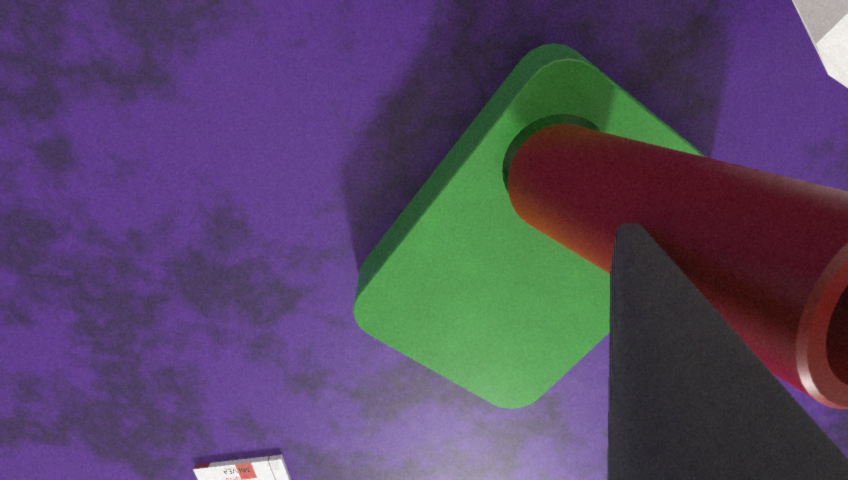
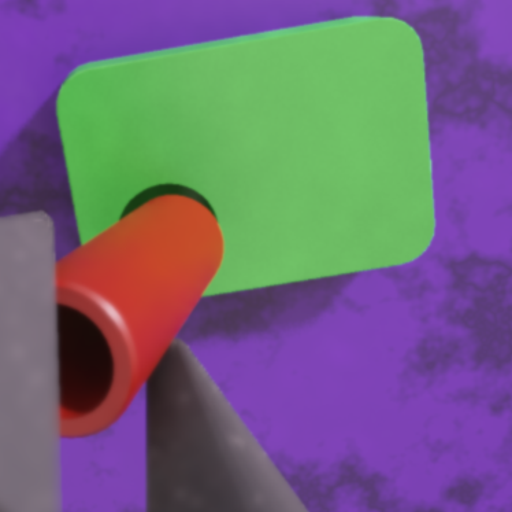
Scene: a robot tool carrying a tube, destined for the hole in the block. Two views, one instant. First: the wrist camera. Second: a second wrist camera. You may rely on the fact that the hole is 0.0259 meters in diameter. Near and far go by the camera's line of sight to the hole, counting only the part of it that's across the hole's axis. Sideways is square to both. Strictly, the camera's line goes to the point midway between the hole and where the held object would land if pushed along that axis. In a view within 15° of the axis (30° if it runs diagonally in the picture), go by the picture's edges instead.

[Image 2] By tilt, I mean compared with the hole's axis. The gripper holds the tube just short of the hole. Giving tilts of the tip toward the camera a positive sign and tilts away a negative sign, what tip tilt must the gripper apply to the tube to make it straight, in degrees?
+10.7°

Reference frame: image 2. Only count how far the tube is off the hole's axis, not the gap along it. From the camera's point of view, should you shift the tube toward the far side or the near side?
The near side

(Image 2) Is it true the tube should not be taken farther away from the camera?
Yes

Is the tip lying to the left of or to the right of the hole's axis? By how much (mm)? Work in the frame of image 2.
0.5 mm right

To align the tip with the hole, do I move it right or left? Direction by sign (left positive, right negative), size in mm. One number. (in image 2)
0.5

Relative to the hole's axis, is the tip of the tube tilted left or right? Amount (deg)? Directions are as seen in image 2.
16.5 deg right

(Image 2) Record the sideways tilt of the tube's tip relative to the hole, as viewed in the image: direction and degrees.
Right, 16.5°
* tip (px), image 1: (557, 178)
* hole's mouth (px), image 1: (557, 167)
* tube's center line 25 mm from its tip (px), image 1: (622, 205)
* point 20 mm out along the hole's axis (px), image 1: (575, 203)
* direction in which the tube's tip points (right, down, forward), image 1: [-0.29, -0.30, 0.91]
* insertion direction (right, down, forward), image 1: [0.00, -0.47, 0.88]
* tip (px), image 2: (174, 244)
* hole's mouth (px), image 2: (167, 233)
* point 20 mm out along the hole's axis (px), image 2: (176, 260)
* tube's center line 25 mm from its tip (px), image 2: (147, 271)
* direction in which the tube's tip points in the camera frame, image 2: [0.32, -0.13, 0.94]
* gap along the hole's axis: 6.7 mm
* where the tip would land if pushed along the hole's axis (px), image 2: (171, 236)
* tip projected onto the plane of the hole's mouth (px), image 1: (551, 167)
